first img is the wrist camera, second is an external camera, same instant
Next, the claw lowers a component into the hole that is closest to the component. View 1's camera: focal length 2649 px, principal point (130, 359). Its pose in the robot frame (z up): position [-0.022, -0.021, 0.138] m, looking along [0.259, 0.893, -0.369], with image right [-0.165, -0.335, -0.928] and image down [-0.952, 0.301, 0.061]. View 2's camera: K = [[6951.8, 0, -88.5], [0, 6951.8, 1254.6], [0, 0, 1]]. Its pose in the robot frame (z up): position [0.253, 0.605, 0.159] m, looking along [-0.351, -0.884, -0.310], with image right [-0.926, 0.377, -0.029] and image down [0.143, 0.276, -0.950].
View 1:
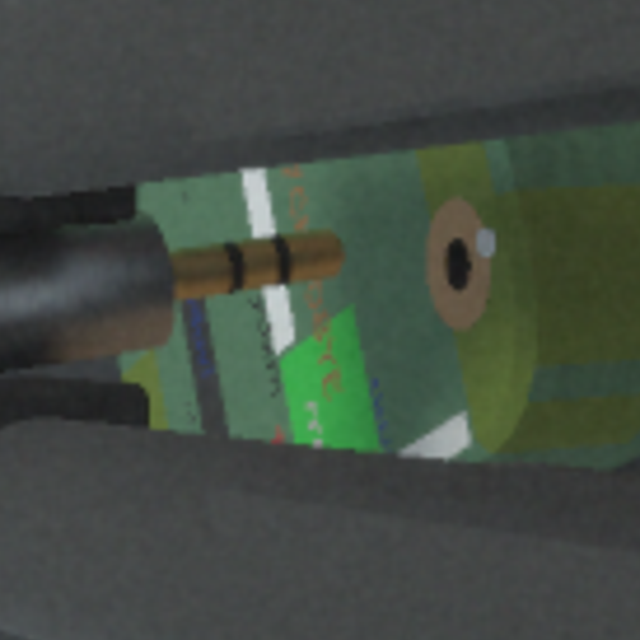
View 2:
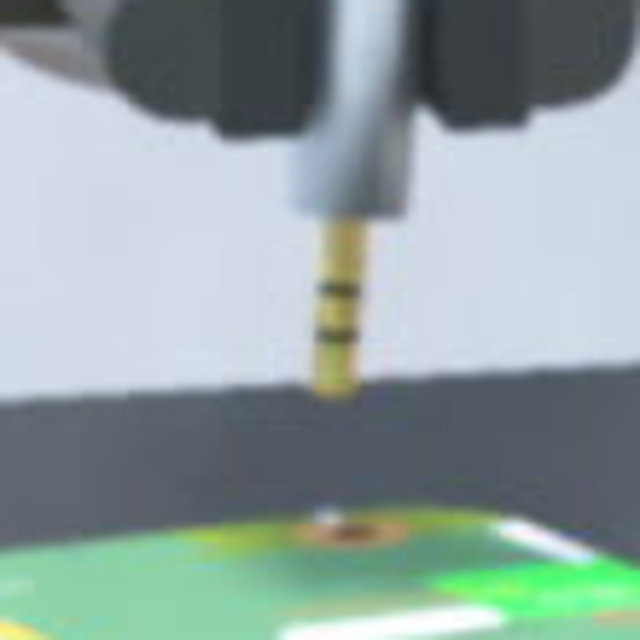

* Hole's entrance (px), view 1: (458, 264)
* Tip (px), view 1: (336, 251)
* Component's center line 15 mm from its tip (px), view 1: (135, 281)
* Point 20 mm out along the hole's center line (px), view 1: (199, 278)
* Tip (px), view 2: (332, 394)
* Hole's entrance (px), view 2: (354, 533)
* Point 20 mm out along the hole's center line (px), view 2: (351, 270)
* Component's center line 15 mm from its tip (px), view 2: (348, 196)
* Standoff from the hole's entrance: 10 mm
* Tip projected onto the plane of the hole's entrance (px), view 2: (333, 529)
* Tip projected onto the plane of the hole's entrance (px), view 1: (469, 244)
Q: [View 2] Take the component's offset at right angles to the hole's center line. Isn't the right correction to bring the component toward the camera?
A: Yes
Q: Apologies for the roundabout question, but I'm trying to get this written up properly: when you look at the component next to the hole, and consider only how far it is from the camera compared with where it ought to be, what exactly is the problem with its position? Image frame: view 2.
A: It's too far from the camera
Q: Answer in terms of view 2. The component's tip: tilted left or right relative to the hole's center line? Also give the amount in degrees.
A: Left, 5°
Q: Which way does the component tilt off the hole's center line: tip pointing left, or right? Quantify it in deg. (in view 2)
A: Left, 5°
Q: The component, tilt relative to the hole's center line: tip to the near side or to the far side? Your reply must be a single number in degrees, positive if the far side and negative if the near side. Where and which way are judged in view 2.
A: 1
